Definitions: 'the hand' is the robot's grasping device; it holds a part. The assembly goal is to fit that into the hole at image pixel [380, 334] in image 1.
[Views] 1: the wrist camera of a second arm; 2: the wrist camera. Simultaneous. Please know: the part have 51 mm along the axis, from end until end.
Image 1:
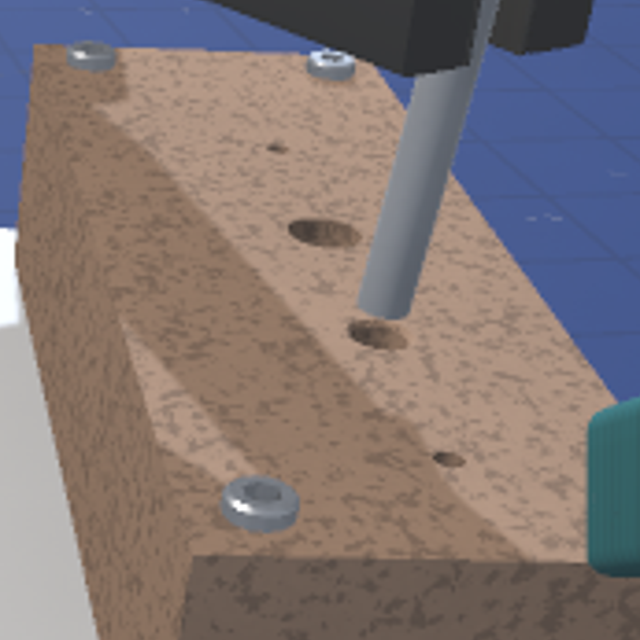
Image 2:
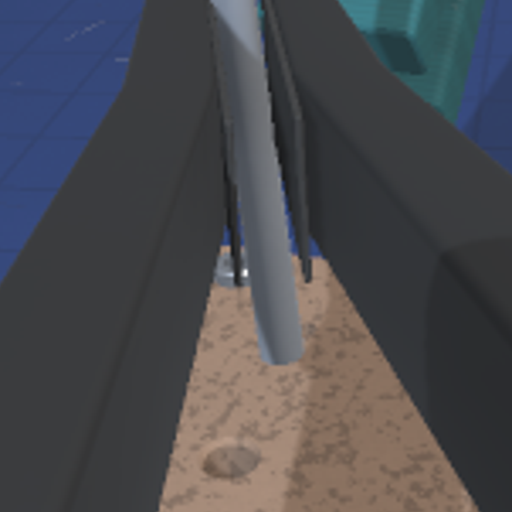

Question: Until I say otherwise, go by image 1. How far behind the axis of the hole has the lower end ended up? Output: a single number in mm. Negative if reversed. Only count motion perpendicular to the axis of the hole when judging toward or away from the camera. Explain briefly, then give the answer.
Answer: Image 1: lower end at (383, 307), hole at (380, 334)
Image 2: lower end at (281, 352), hole at (229, 457)
Let g be the gap along the axis, d the offset away from image 1's camera, and s the offset to the right in image 1
s ≈ -0.3 mm
In image 1 it looks 2.0 mm out along the axis: 0.91 g + 0.42 d = 2.0
In image 2 it looks 7.7 mm out along the axis: 0.82 g - 0.4 d + 0.41 s = 7.7
Solving: g = 5.8 mm, d = -7.7 mm
=> -7.7

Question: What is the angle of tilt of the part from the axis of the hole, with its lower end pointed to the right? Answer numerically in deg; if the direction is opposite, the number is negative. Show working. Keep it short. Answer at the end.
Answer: Lower end at (383, 307)
10 mm back along its center line: (417, 182)
If it were straight, that would be at (410, 181)
The difference has a component of 6.8 px to the right
At about 14.09 px/mm, that's 6.8 / 14.09 = 0.5 mm
Its back end leans asin(0.5 / 10) = 3° that way, so its lower end points to the left
=> -3

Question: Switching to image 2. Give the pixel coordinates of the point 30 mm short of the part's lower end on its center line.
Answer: (236, 28)

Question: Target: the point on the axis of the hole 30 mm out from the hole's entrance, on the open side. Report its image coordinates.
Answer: (195, 125)

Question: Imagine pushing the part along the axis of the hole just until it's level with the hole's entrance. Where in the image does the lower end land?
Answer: (287, 412)

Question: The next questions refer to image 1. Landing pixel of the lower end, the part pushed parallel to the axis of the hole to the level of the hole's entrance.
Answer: (367, 375)

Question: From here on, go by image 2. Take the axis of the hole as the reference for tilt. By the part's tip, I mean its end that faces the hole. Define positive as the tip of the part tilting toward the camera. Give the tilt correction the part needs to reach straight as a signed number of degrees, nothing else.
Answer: -2

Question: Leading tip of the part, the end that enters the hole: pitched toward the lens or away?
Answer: Toward the lens

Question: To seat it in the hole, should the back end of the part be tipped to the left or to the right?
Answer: right

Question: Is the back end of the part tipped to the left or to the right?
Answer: left
